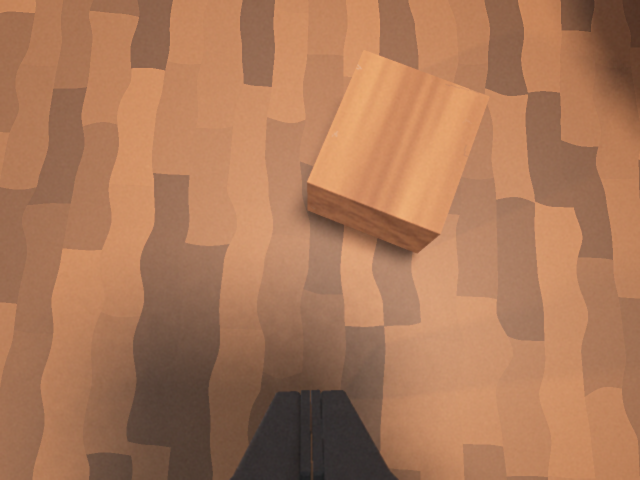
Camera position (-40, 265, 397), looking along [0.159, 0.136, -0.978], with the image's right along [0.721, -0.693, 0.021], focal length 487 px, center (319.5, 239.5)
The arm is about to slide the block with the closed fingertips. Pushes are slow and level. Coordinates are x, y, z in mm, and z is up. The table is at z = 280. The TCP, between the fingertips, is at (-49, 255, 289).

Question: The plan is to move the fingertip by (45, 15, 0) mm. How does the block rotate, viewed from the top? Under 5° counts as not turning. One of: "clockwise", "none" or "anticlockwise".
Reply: anticlockwise

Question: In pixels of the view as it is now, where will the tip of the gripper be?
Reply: (409, 217)

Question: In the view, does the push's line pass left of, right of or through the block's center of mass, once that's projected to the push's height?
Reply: Right of it
